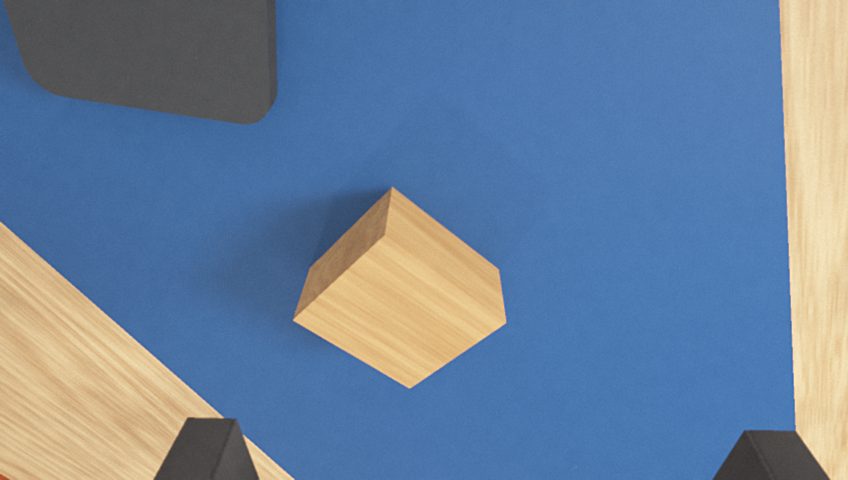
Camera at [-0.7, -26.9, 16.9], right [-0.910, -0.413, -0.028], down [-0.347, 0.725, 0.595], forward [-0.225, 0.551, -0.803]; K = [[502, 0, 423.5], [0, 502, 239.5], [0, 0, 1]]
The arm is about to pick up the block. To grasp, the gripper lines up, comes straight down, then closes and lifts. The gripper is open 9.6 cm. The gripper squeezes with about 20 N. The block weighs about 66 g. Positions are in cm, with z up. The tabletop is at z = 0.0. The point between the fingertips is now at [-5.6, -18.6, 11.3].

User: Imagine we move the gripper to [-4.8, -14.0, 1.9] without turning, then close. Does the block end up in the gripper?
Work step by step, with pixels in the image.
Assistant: Open fingertips: [275, 283] and [514, 286]
Their height above the table: 1.9 cm
Way in: clear.
The fingers overlap it by 1.3 cm from their tips.
Width at the pads: 8.2 cm
Once gripped, the pads press on it head-on.
Weight: about 66 g
Center of mass: [401, 293], 0.6 cm horizontally from the middle of where it's gripped
The pads can hold that.
Answer: Yes
